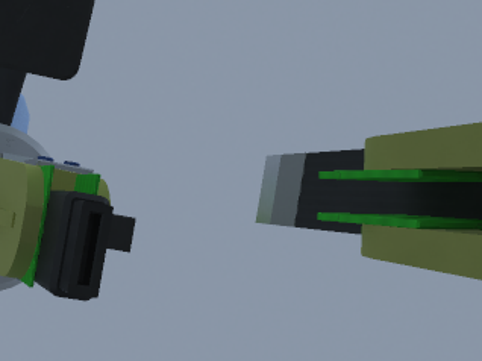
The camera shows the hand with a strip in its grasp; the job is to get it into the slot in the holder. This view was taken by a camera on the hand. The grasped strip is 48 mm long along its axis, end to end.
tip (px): x=263, y=189
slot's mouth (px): x=90, y=249
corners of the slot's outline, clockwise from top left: x=91, y=212, x=102, y=214, x=89, y=286, x=78, y=284
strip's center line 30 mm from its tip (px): x=412, y=192
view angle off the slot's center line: 18.1 degrees
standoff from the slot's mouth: 6.6 mm
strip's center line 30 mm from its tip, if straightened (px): x=412, y=192

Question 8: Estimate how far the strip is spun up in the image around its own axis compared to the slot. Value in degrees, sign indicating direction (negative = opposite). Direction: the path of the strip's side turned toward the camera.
-0.4

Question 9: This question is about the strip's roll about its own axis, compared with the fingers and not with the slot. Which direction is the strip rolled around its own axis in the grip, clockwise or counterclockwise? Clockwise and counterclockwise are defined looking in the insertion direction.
clockwise

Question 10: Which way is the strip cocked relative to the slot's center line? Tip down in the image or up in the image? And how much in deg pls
0.0 degrees

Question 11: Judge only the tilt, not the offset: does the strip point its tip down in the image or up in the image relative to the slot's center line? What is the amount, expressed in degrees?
0.0 degrees

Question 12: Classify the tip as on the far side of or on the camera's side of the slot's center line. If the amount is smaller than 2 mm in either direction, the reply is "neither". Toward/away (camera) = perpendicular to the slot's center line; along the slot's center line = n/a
far side

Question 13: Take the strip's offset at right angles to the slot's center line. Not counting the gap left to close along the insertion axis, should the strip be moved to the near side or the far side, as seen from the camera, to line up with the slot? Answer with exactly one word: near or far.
near

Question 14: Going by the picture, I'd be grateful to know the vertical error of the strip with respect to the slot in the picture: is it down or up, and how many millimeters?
Up, 13.1 mm

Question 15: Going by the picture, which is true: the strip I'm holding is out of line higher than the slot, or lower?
higher
